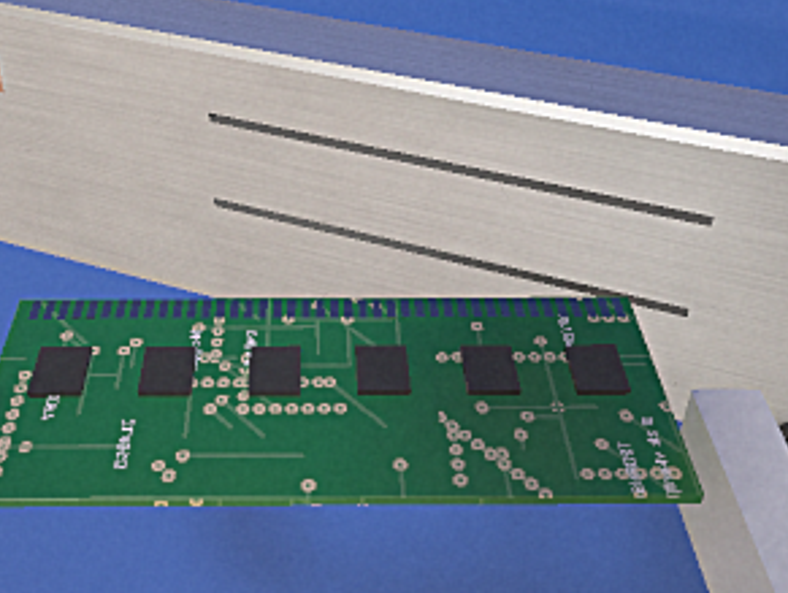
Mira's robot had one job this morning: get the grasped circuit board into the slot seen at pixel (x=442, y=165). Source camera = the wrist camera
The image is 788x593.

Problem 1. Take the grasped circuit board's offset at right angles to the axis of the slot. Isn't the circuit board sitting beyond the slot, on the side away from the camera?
Yes
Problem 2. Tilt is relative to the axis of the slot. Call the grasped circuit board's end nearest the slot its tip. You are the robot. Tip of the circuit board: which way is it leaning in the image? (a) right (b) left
b
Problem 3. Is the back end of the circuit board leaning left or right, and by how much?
Right, 19°
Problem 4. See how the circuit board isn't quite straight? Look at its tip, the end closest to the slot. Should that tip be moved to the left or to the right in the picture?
Right
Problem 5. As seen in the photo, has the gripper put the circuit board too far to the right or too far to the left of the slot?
It has put it too far to the left.
